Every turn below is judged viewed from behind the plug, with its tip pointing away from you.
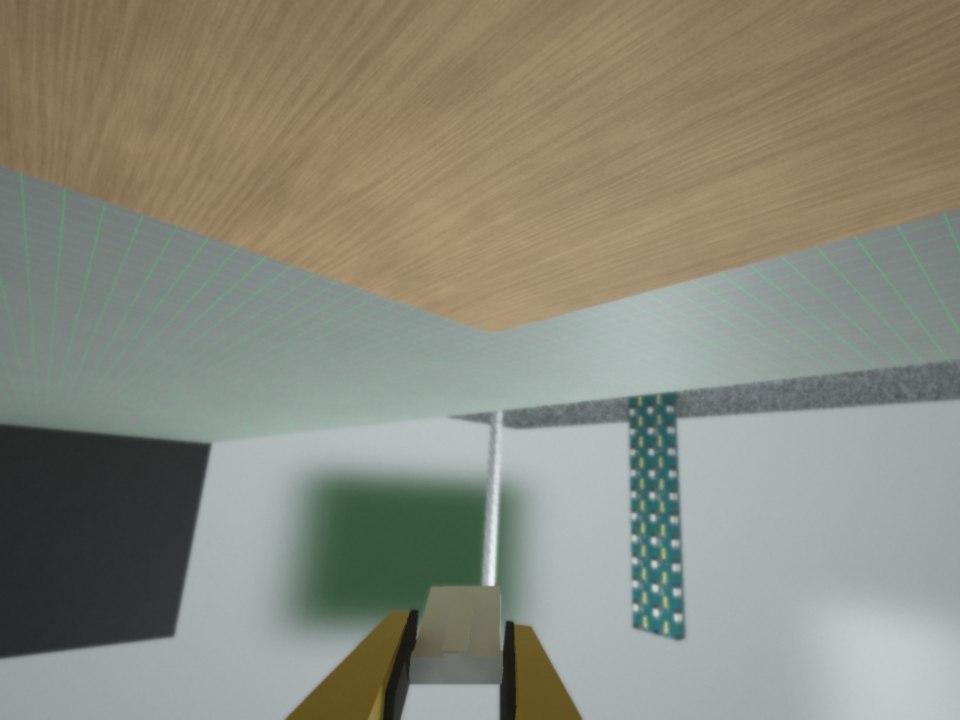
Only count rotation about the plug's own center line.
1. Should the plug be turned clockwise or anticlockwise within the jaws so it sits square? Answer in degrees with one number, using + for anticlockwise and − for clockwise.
-8
